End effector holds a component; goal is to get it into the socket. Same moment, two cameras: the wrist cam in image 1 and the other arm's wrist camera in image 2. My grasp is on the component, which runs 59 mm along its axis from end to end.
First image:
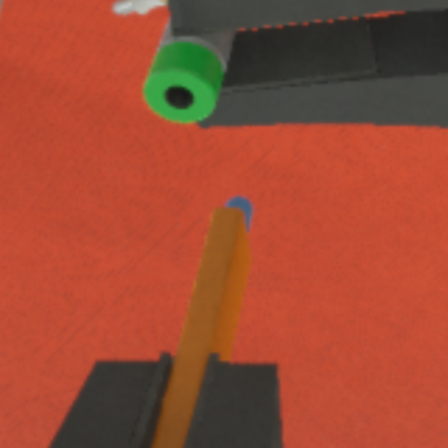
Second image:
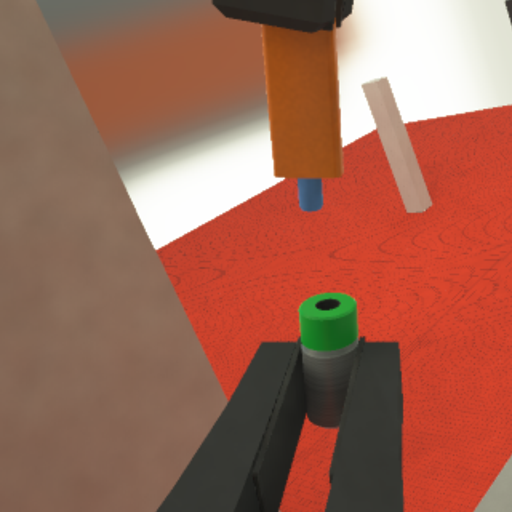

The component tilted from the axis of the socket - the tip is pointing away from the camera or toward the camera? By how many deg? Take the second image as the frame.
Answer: 0°

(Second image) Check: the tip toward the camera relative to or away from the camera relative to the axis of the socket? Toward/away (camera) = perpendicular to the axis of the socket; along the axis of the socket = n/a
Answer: Toward

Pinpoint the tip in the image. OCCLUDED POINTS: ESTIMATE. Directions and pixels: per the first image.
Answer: (240, 204)

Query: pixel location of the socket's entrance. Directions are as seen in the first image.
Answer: (179, 97)

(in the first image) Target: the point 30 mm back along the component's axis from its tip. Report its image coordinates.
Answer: (194, 399)

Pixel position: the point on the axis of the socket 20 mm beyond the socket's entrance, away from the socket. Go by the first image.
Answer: (147, 193)

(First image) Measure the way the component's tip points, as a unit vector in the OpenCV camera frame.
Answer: [0.01, -0.61, 0.79]

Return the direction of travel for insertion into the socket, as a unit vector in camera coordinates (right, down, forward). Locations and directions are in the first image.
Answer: [0.01, -0.61, 0.79]

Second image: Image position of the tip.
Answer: (311, 208)

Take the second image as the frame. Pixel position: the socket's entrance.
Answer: (327, 304)

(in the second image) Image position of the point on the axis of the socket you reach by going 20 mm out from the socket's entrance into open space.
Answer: (321, 202)

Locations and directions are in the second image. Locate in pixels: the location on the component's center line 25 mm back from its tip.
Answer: (300, 48)

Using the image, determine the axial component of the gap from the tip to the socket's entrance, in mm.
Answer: 23.5 mm

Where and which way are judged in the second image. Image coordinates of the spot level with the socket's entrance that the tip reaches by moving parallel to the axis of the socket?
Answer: (320, 341)

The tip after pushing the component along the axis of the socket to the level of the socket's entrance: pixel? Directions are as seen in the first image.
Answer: (267, 89)
